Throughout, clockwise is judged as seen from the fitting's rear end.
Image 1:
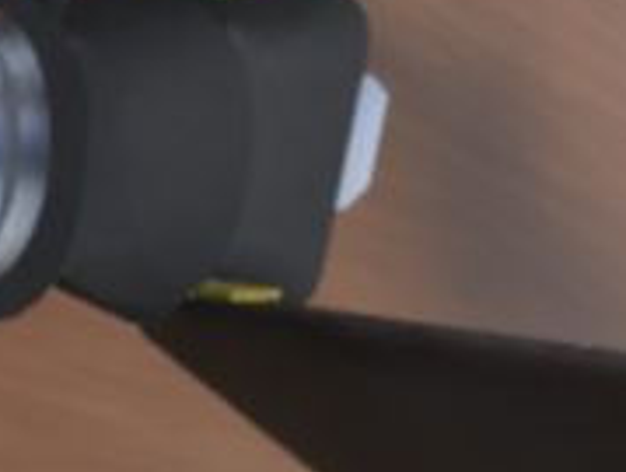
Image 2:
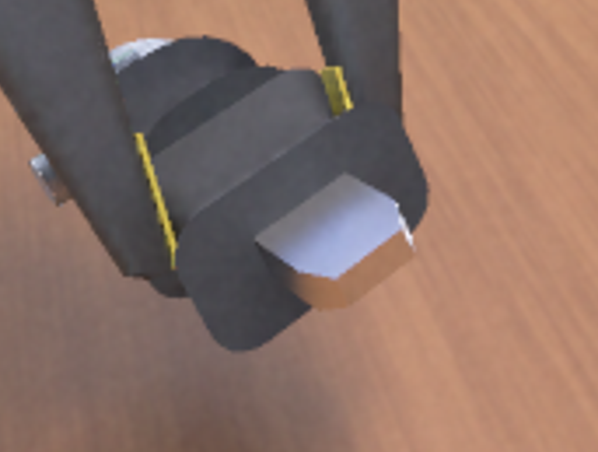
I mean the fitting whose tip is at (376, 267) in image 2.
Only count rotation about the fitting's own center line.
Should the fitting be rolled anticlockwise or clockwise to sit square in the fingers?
anticlockwise

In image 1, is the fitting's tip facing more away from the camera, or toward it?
away

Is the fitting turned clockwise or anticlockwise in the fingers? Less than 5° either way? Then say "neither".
clockwise
